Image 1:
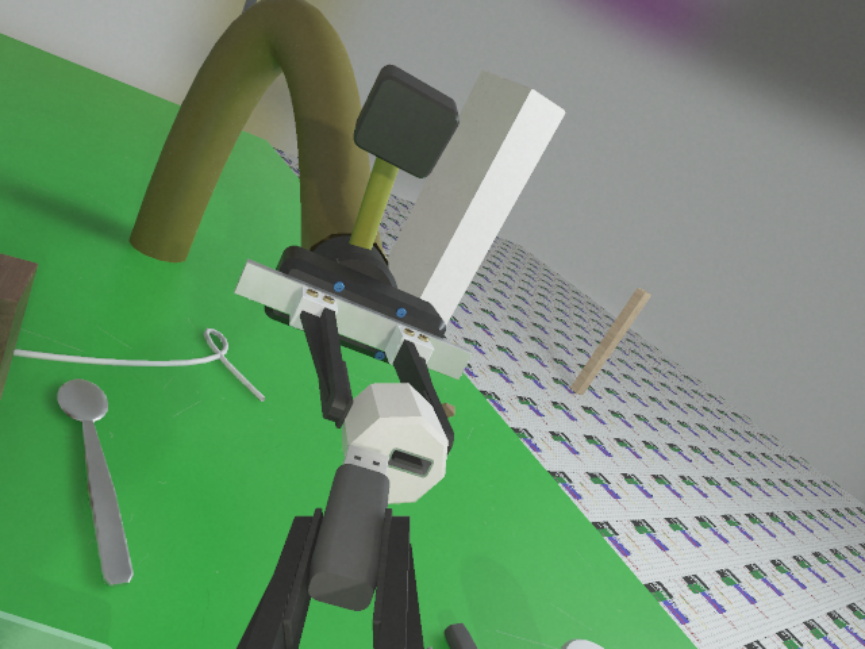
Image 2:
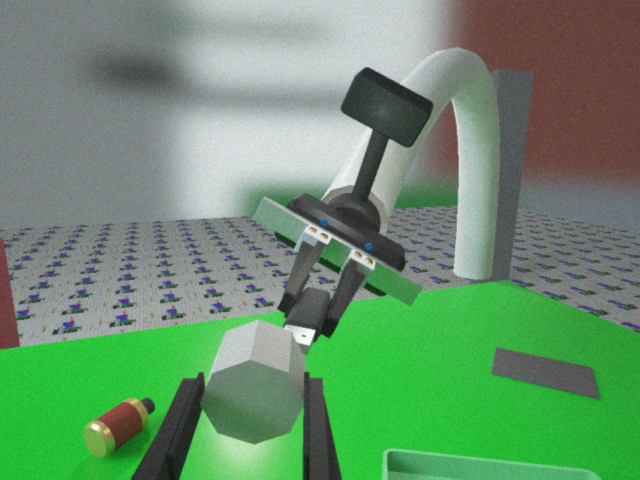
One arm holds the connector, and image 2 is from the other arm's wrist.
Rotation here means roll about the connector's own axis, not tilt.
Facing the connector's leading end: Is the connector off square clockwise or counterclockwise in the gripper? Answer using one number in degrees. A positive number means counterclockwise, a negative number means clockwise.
+19

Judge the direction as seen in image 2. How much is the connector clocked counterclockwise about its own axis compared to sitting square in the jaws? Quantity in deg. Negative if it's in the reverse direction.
+19
